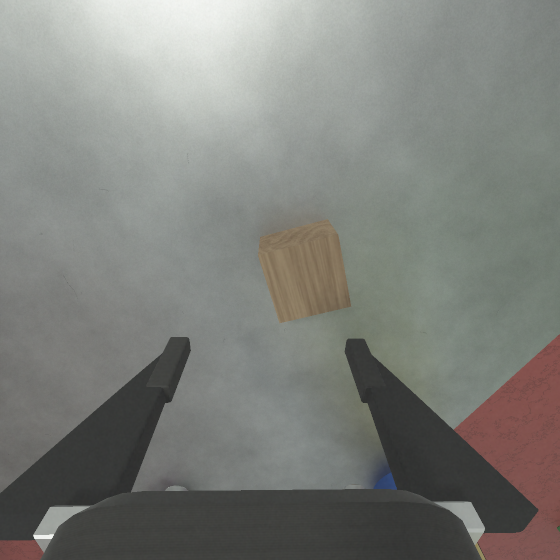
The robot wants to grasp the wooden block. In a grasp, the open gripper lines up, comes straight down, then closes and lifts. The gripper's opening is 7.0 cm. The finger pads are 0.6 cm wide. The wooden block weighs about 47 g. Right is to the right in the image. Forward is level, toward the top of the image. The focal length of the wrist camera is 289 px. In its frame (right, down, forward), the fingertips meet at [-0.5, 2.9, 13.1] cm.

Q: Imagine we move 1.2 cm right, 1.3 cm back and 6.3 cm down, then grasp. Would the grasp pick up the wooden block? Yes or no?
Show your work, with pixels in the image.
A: Open fingertips: [235, 298] and [339, 300]
Their height above the table: 2.2 cm
Way in: a finger hits the wooden block at [350, 304].
Answer: No

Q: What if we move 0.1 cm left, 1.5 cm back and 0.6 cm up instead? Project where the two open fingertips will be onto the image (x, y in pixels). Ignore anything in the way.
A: [189, 379] and [343, 379]

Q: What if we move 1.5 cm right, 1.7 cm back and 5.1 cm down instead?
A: [238, 314] and [347, 315]
